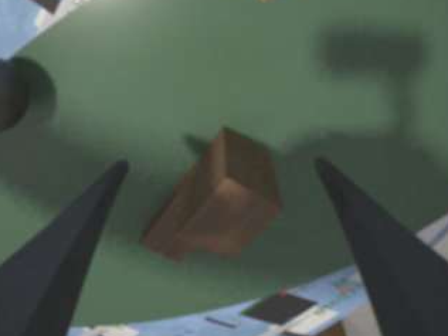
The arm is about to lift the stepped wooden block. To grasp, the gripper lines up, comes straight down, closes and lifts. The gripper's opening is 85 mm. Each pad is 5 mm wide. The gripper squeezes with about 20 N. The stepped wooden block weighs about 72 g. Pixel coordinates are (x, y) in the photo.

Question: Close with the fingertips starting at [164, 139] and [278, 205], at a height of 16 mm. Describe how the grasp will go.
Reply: It's held firmly, and lifts cleanly.
